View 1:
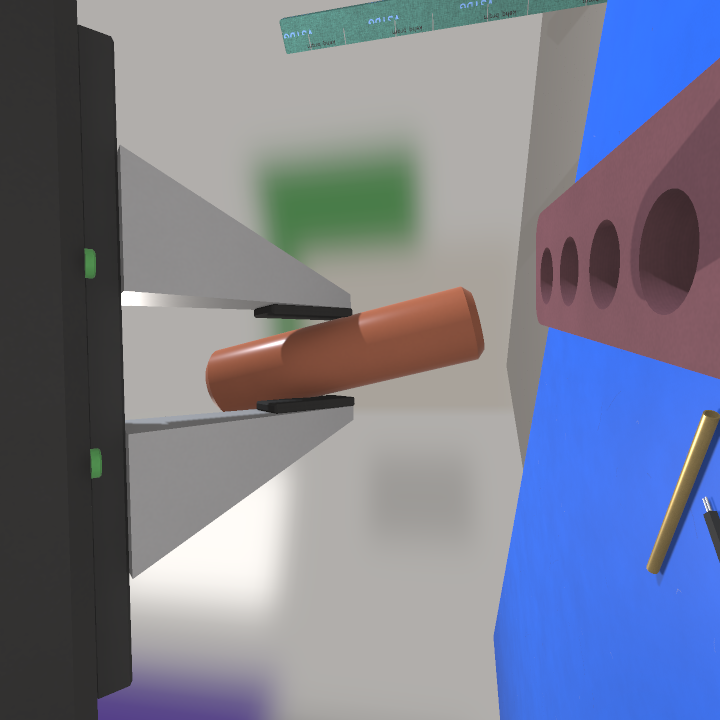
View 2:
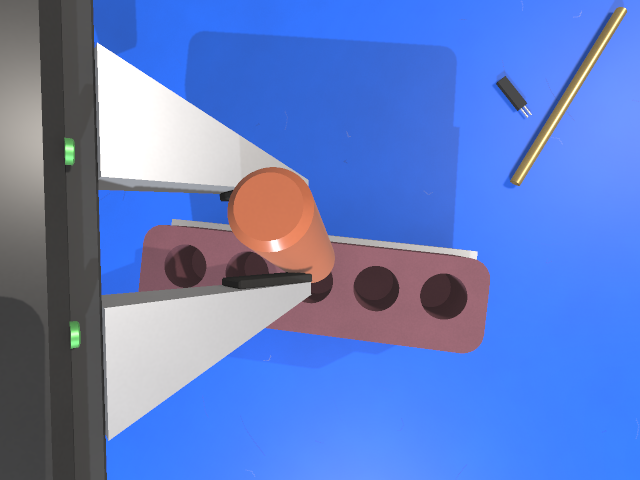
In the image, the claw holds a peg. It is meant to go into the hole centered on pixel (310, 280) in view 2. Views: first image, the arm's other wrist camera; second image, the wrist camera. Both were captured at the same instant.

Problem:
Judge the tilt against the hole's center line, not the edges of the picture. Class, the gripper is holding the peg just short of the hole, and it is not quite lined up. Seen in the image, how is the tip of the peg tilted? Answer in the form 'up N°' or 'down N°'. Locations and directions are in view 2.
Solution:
down 12°
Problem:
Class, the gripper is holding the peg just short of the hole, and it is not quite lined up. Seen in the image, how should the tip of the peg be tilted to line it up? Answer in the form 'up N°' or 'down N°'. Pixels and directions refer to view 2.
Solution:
up 12°
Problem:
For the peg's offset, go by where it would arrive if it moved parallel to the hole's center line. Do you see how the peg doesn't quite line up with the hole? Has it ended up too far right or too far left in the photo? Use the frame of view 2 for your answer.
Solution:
It's ended up too far right.
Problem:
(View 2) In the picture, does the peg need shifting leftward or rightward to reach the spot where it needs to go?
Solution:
It needs shifting leftward.
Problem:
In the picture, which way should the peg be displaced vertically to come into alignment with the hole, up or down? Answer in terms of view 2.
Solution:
Down
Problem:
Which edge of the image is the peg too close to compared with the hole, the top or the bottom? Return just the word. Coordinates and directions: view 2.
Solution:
top
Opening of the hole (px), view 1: (603, 265)
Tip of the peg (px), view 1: (477, 321)
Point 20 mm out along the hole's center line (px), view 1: (514, 270)
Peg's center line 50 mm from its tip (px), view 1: (295, 365)
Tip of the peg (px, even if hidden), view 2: (310, 258)
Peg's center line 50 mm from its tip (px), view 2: (287, 230)
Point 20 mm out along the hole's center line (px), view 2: (305, 286)
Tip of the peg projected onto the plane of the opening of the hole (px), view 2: (317, 255)
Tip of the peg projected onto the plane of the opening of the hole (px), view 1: (599, 316)
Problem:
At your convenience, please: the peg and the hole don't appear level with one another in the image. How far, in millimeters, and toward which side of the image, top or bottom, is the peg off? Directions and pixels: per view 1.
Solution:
Toward the bottom, 11.9 mm
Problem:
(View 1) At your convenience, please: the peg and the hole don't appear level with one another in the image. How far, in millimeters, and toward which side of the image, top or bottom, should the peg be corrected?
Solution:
Toward the top, 11.9 mm
